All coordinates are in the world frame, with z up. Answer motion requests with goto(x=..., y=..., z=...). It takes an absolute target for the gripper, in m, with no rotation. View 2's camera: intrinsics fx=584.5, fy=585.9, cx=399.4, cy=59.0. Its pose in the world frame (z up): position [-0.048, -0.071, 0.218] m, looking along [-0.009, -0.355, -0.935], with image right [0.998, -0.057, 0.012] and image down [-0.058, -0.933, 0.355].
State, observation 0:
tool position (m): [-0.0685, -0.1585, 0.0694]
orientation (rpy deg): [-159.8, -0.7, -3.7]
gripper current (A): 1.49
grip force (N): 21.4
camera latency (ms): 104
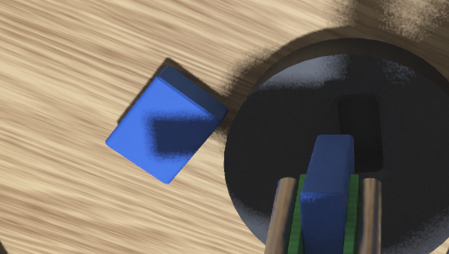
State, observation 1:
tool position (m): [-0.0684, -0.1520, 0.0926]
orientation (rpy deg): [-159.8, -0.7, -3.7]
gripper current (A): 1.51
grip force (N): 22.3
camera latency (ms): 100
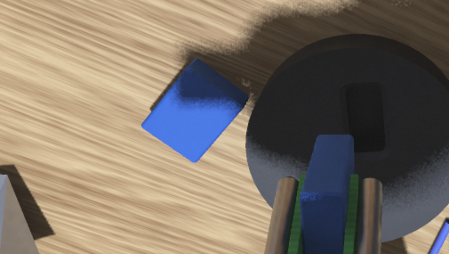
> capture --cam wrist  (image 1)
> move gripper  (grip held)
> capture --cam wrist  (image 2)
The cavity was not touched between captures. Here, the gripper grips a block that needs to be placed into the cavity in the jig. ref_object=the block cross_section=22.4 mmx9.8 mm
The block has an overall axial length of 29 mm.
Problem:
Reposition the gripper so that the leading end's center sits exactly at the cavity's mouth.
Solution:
goto(x=-0.0623, y=-0.1556, z=0.0577)
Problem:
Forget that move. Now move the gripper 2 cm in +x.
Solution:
goto(x=-0.0484, y=-0.1520, z=0.0926)
